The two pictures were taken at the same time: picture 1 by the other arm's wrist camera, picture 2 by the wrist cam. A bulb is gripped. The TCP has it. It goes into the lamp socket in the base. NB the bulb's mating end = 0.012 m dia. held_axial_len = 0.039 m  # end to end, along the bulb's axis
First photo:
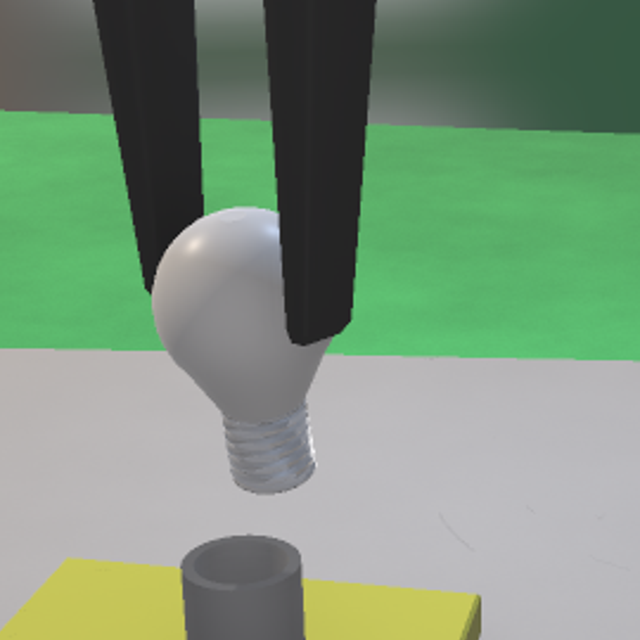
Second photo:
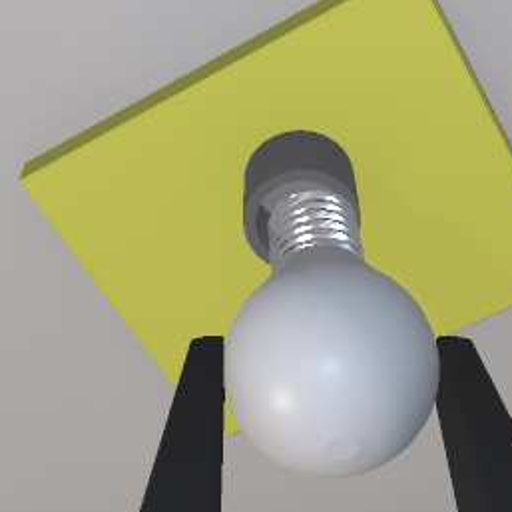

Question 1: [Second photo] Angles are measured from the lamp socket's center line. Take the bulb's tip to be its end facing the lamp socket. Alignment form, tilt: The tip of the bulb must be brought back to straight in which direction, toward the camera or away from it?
The tip must be brought back 9.3° away from the camera.
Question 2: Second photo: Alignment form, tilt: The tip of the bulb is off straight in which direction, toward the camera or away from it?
The tip is off straight by 9.3° toward the camera.
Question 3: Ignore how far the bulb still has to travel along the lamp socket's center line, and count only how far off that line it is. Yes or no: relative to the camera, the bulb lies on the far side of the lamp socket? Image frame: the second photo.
No
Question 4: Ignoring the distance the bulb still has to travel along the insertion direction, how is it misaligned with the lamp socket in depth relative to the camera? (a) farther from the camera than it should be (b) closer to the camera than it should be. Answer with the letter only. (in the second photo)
b
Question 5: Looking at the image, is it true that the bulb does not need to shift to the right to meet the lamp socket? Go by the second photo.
Yes
